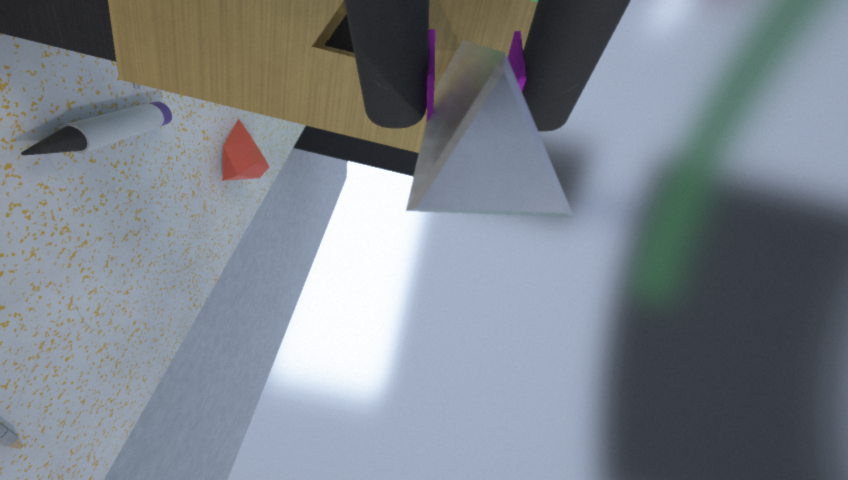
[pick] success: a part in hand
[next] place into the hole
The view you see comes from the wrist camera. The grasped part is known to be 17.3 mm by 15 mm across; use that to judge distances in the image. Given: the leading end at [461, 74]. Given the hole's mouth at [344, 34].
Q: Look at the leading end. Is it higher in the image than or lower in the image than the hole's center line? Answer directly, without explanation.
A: Lower

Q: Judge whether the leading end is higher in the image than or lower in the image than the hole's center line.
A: Lower

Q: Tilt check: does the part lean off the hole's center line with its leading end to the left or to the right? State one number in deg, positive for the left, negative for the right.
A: 0

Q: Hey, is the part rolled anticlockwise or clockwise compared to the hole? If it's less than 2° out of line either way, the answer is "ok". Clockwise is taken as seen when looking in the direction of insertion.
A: Anticlockwise

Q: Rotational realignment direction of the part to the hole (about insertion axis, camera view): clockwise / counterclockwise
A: clockwise
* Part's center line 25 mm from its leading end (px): [464, 83]
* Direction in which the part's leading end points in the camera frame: [0.05, -0.47, 0.88]

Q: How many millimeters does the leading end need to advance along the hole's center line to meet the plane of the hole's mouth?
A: Unclear when looking along the axis: about 0 to 14 mm. A side view would settle it.
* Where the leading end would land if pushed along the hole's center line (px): [460, 71]
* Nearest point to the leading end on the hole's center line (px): [336, 34]
